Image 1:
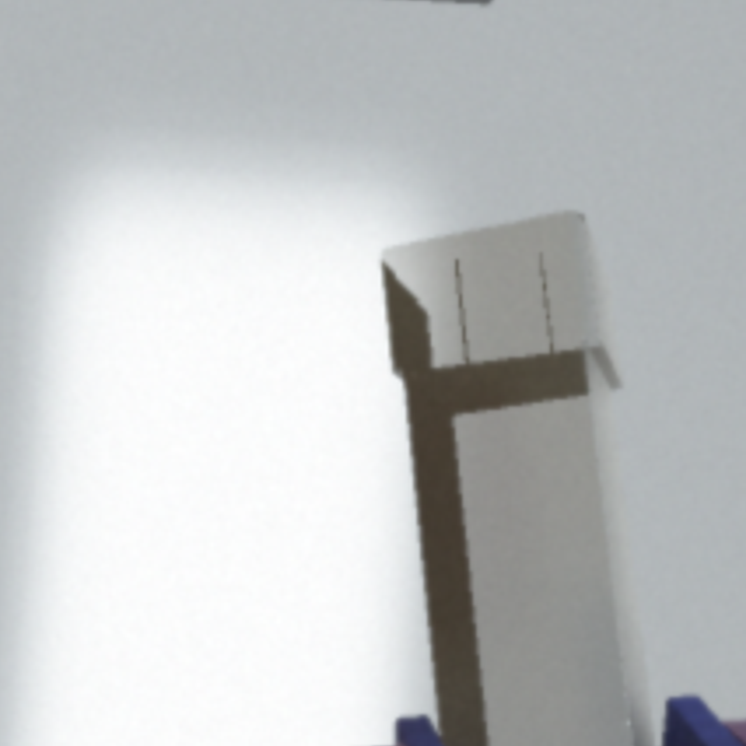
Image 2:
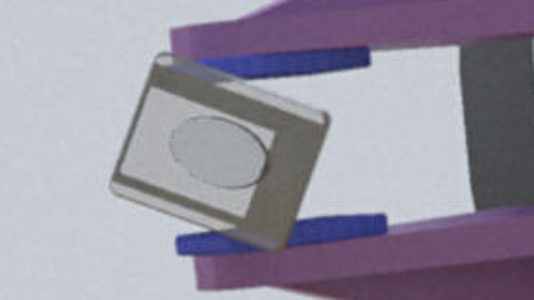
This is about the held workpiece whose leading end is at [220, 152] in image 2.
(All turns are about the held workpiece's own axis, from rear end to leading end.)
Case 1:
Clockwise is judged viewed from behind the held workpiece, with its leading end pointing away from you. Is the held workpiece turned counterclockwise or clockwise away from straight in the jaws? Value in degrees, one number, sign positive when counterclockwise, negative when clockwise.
26.0
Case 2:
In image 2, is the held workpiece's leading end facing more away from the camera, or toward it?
toward
